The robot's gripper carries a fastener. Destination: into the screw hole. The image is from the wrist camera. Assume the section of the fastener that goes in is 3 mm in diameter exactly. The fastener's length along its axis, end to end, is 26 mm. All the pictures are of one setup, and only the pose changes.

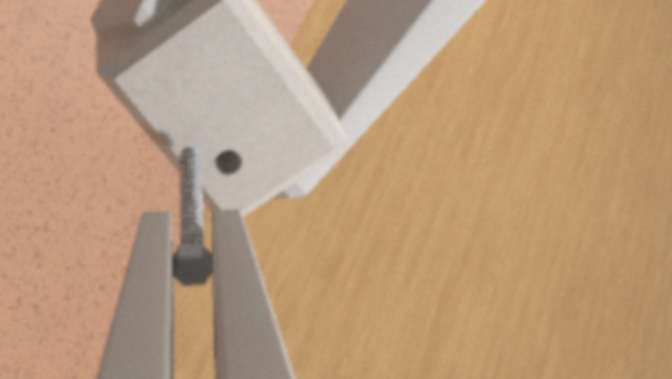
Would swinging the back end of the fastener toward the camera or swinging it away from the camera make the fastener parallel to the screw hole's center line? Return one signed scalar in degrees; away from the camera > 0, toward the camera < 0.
-7

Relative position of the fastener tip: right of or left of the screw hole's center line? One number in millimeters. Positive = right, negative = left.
-5

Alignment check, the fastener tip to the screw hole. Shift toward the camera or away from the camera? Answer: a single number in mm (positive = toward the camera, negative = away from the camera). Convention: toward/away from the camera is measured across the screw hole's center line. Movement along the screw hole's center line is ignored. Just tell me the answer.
-4

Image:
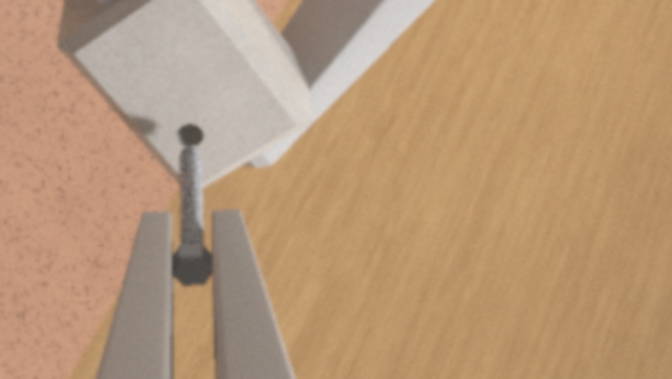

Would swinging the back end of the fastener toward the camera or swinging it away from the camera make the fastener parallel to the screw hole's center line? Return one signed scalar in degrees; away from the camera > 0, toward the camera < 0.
0

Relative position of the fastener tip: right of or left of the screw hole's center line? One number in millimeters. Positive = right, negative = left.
0

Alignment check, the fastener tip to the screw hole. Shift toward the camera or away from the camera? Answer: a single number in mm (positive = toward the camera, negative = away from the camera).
0

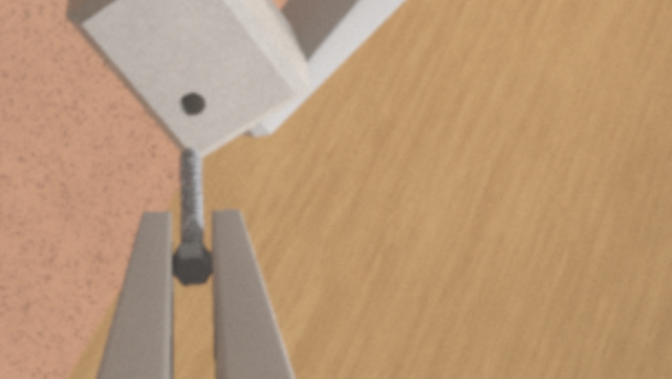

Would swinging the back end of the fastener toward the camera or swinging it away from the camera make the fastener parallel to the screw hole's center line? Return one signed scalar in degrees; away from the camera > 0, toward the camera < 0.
0

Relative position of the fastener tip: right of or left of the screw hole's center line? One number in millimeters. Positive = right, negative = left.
0

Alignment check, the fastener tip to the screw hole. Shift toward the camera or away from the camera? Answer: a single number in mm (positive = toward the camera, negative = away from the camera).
0

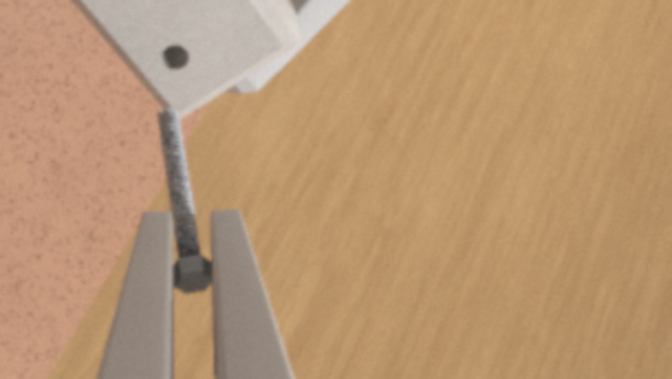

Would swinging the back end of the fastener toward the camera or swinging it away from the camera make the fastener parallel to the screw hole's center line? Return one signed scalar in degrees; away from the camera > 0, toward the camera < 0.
-21

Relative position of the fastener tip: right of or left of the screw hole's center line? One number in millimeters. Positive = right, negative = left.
-1

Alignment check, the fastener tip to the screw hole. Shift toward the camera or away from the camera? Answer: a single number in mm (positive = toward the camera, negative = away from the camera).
2

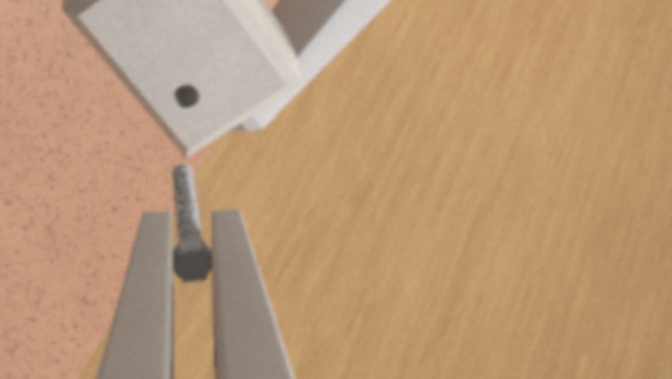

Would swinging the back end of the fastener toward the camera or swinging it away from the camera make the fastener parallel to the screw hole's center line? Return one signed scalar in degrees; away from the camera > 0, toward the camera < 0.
4

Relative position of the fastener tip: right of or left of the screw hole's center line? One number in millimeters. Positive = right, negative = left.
-1

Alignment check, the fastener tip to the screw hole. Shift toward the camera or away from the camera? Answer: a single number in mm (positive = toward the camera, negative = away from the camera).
3

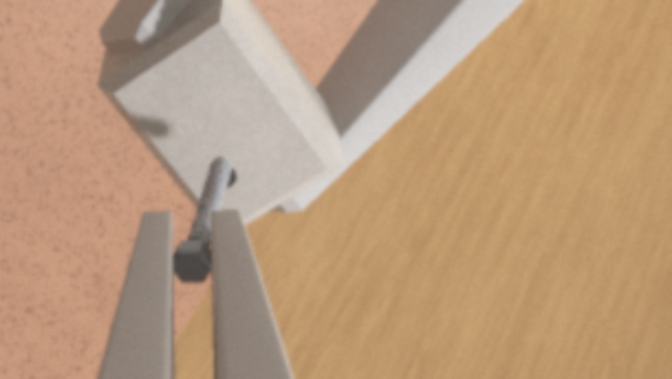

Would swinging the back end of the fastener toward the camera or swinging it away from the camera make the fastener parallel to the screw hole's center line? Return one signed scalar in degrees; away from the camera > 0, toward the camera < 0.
-1

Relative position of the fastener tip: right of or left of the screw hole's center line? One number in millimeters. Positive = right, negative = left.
0

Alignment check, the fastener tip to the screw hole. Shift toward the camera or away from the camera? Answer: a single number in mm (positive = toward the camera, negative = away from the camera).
-5

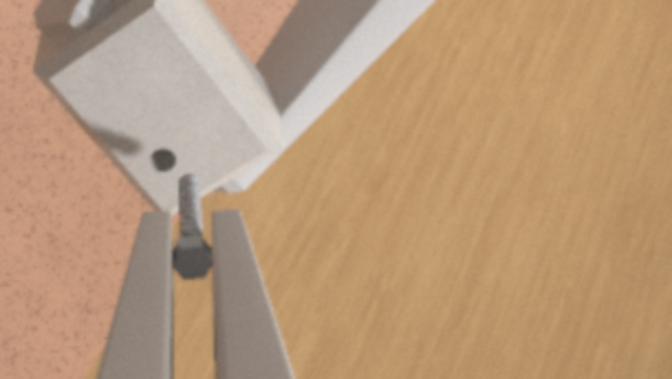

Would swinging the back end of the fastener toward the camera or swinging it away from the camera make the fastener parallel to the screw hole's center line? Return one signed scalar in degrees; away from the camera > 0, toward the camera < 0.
9

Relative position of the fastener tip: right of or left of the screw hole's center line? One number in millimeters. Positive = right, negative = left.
4

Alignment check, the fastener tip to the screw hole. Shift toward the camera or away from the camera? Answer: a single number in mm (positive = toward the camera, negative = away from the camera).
0

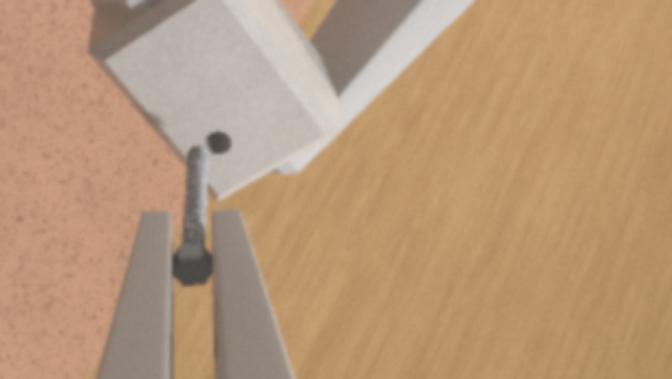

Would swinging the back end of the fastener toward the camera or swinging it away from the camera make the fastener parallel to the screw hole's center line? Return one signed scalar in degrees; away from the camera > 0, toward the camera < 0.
0

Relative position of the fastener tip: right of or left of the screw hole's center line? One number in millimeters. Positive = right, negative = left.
-3

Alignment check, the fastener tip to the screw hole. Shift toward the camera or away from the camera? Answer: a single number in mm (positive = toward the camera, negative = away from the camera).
-2
